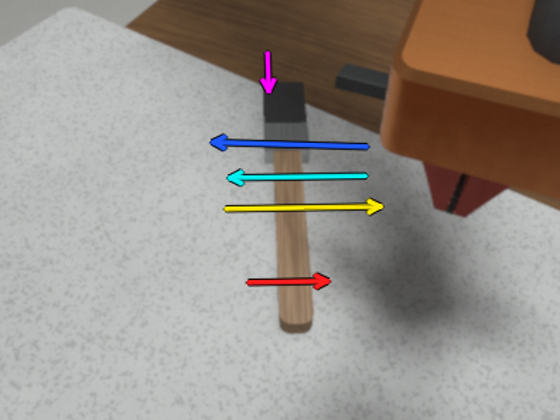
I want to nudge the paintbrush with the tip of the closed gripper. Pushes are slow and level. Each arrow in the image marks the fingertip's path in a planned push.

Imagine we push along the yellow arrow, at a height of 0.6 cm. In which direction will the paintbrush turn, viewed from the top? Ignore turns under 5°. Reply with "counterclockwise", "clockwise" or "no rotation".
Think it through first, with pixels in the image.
The push goes from (226, 208) to (380, 206).
In the image, it goes mostly right.
The center of mass is at (287, 173).
The push's line passes below the center of mass.
Pushing right, below the center of mass, turns it counterclockwise.
Answer: counterclockwise
